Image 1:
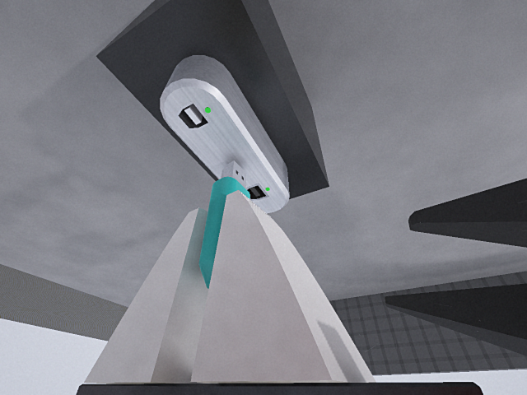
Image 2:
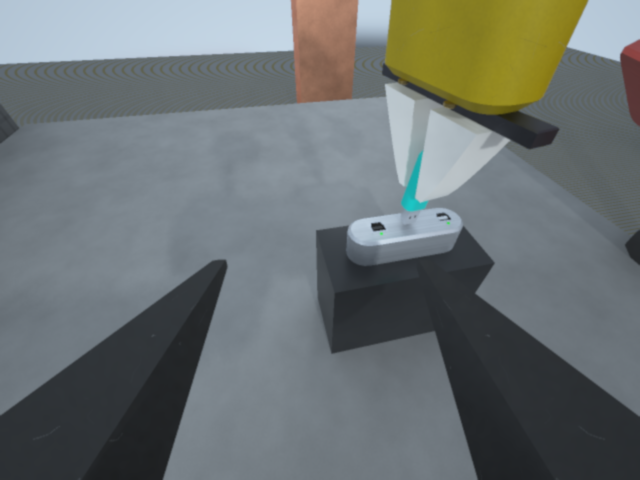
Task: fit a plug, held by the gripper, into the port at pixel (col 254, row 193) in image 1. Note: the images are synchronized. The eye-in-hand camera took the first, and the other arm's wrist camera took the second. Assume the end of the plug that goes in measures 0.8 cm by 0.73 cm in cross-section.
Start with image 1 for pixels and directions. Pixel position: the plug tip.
(233, 170)

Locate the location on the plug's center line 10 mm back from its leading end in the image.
(231, 187)

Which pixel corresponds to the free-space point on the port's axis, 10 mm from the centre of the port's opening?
(254, 210)

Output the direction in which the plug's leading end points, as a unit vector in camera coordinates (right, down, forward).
[-0.03, -0.70, 0.71]

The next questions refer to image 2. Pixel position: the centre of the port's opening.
(377, 226)

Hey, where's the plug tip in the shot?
(406, 219)

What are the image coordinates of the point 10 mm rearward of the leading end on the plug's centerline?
(411, 207)

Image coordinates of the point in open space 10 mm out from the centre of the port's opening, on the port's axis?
(379, 214)

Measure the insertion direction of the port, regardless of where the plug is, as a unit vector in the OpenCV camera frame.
[0.00, 0.70, 0.71]

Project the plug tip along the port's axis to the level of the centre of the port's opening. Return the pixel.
(405, 222)

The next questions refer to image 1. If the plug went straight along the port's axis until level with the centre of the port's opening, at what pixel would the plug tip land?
(233, 166)

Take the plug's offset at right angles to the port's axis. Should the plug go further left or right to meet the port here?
right

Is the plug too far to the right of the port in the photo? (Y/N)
N

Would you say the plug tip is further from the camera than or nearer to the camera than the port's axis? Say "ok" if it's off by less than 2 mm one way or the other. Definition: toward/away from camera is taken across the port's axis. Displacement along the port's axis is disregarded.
nearer

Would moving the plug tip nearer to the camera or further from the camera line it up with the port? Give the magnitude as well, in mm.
further, 16 mm

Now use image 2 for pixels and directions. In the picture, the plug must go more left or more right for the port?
More left
